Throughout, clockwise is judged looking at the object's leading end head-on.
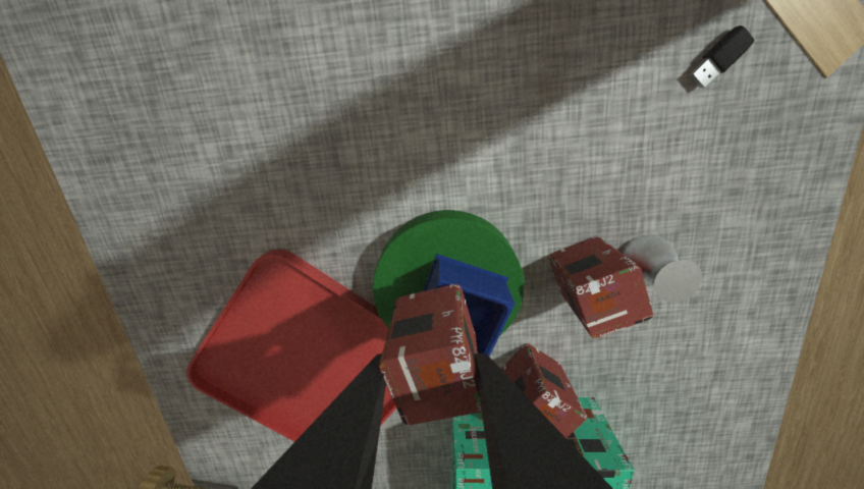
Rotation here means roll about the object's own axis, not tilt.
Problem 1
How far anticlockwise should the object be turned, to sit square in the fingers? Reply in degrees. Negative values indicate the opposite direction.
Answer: 16
